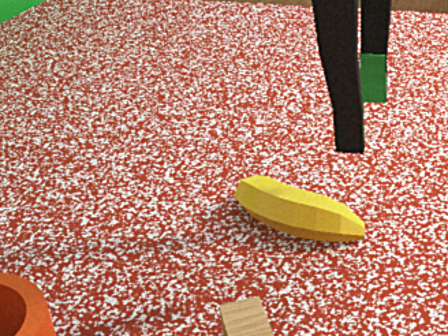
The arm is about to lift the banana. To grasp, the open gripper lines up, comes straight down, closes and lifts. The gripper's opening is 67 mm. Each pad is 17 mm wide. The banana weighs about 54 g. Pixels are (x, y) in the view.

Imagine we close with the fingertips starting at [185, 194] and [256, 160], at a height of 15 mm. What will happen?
The fingers miss it, and close on air.
